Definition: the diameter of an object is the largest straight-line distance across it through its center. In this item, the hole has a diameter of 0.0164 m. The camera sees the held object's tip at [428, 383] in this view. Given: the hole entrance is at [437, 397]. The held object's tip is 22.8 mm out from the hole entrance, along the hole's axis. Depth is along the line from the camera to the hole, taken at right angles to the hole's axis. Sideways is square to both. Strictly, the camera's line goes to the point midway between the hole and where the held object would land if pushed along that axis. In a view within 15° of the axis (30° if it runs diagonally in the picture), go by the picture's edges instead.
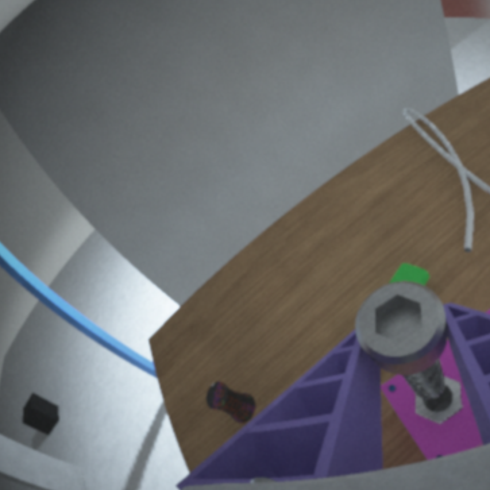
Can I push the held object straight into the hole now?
No. Swing the held object's rear end 4° away from the viewer, pivoting on its tip. Shift the held object 1 mm to the right and 1 mm toward the viewer. Then slide it straight in.
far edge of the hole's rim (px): [431, 384]
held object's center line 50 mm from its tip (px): [412, 348]
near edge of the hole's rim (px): [444, 410]
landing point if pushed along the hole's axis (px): [435, 395]
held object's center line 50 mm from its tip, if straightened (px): [406, 340]
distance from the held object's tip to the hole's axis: 2 mm
